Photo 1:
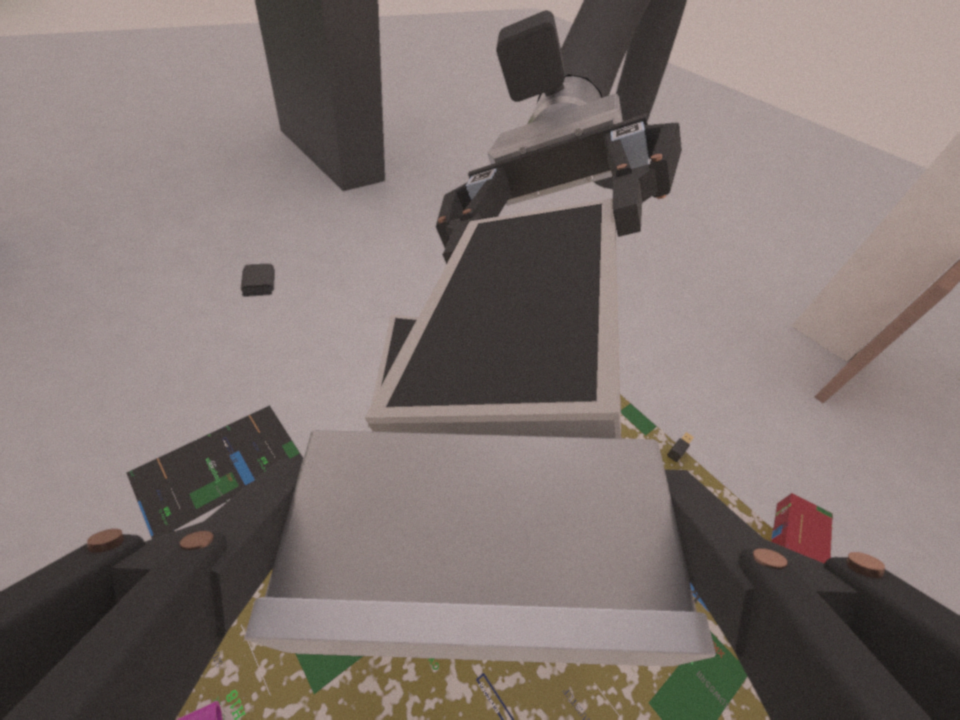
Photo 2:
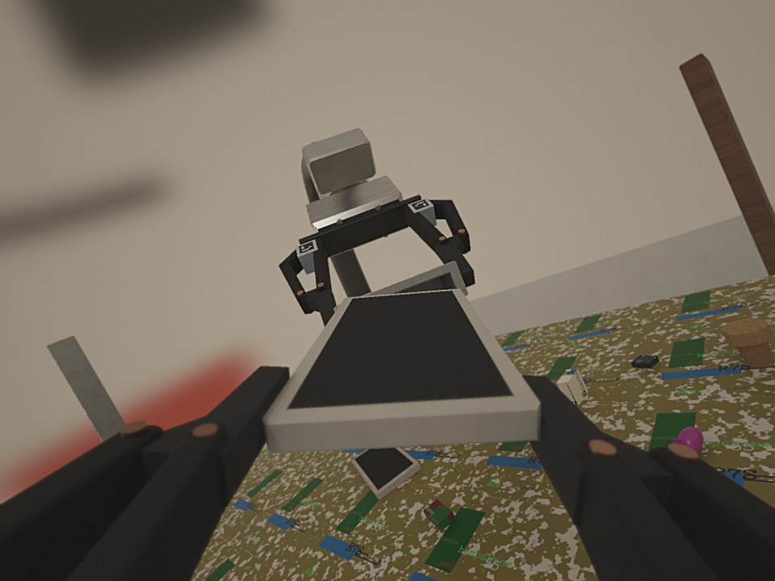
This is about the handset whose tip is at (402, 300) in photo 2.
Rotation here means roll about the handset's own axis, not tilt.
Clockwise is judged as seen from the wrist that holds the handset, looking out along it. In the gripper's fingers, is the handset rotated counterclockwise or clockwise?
counterclockwise
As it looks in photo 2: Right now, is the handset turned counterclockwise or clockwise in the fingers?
counterclockwise
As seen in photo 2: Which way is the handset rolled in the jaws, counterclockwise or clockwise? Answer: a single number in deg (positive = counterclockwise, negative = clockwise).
6
